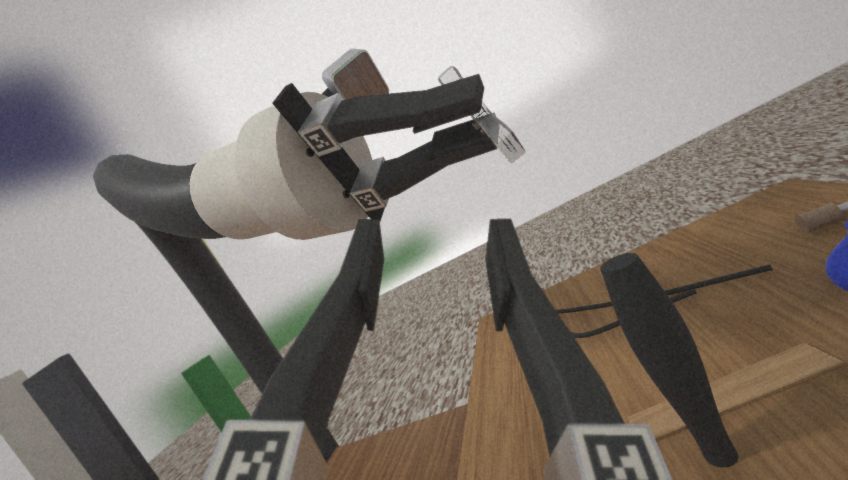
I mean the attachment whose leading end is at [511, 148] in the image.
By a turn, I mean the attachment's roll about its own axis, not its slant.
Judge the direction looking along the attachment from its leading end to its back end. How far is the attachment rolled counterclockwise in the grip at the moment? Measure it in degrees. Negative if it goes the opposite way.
+10

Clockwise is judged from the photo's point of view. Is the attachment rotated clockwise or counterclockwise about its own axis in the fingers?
counterclockwise

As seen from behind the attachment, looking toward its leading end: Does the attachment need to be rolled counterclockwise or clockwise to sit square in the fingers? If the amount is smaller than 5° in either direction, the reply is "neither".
counterclockwise

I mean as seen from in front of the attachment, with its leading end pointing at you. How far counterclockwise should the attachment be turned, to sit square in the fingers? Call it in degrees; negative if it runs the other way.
-10
